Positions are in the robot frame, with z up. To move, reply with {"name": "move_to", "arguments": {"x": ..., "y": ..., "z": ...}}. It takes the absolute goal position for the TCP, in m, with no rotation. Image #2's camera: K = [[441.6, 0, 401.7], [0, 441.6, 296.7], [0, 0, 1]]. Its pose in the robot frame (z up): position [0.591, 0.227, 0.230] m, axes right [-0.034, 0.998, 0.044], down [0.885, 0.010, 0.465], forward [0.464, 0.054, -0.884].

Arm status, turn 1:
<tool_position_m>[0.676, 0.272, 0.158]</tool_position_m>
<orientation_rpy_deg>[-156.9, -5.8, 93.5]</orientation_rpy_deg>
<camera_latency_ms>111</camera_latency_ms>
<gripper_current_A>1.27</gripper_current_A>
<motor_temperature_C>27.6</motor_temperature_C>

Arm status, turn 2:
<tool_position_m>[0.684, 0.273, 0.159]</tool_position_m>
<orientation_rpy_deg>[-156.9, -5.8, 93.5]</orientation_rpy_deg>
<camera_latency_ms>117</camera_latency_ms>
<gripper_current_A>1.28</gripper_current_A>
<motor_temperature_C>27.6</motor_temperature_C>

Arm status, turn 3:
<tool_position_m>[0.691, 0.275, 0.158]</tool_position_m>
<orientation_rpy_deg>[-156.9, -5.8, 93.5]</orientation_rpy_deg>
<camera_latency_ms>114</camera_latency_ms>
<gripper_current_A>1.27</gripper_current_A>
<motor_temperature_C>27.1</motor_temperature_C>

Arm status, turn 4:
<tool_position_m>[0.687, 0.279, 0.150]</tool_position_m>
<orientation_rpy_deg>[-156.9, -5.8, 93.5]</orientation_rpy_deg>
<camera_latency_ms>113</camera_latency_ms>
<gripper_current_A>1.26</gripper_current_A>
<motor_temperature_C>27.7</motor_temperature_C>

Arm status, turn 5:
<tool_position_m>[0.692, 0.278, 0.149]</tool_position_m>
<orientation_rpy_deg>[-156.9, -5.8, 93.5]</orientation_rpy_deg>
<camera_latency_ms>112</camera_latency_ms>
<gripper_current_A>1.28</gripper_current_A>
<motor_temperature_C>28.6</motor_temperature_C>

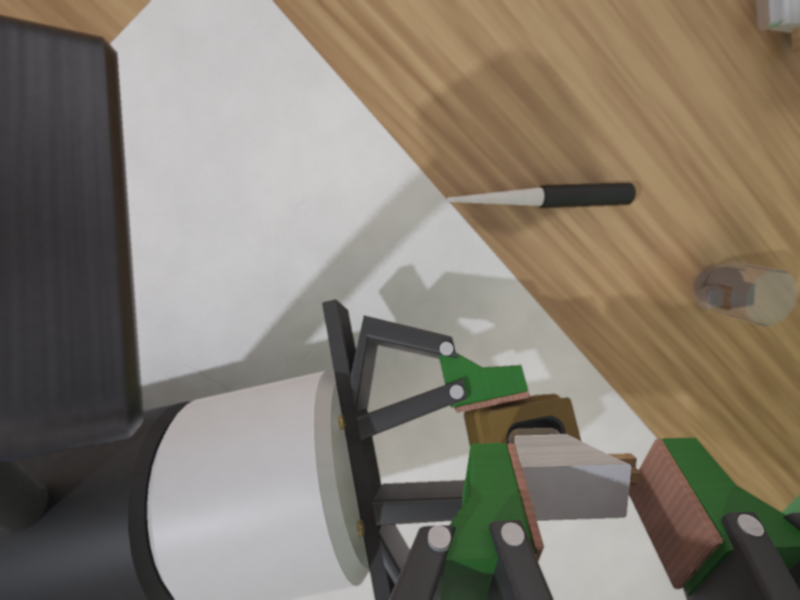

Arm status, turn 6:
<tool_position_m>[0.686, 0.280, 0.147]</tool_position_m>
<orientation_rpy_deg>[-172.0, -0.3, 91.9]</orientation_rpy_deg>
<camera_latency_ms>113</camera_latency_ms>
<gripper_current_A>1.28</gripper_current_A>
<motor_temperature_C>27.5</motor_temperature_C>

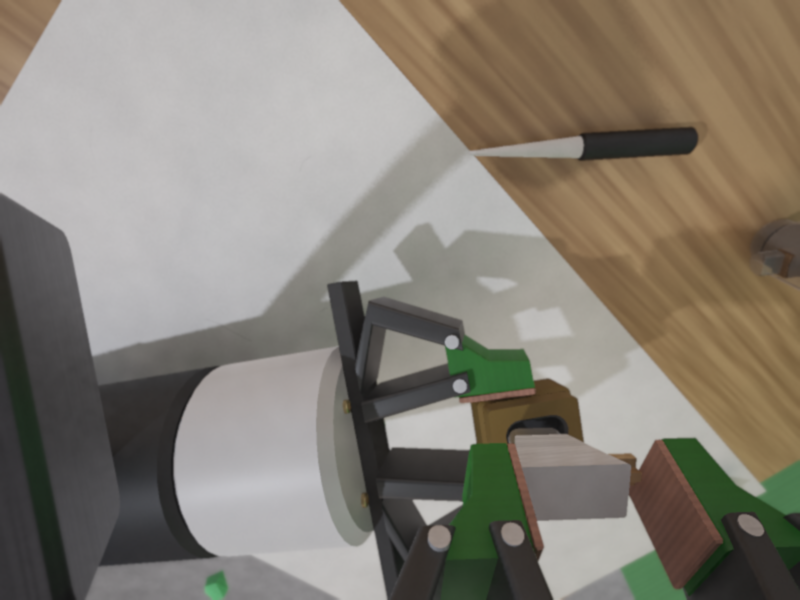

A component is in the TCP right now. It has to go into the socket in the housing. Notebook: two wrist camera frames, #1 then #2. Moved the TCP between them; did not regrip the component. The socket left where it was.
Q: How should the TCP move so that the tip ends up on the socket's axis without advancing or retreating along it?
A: {"name": "move_to", "arguments": {"x": 0.686, "y": 0.282, "z": 0.147}}
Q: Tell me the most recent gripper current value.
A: 1.28 A
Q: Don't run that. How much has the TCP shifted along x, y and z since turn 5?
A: [-0.006, 0.002, -0.002]
